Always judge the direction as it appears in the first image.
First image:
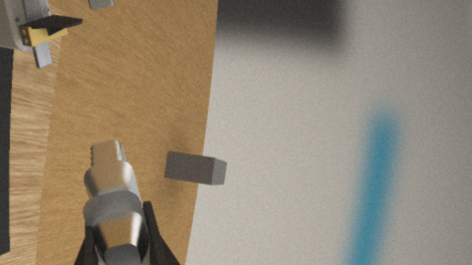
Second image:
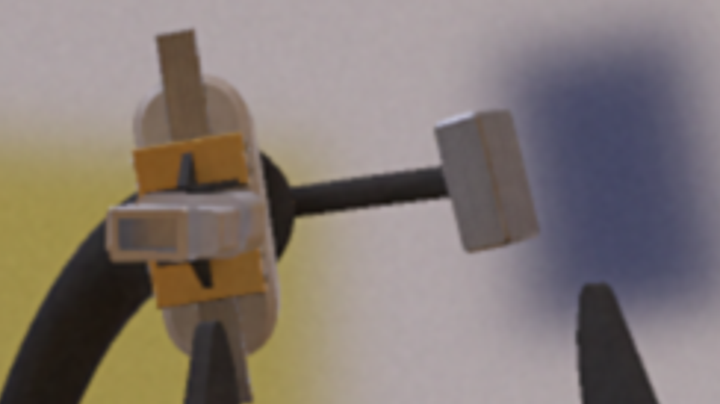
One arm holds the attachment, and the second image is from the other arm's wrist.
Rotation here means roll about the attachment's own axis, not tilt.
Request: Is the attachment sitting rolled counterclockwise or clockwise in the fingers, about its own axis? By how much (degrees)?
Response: Counterclockwise, 9°
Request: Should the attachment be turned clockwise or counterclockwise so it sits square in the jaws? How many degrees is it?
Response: Clockwise, 9°
